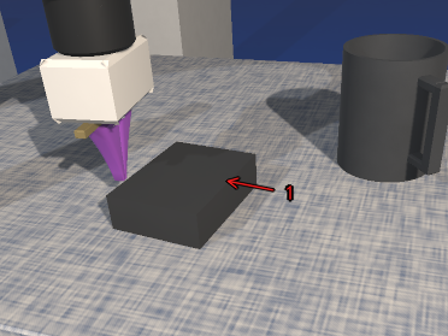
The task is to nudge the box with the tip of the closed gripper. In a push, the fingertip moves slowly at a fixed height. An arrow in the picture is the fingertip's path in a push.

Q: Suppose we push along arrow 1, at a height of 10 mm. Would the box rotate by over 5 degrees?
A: Yes.
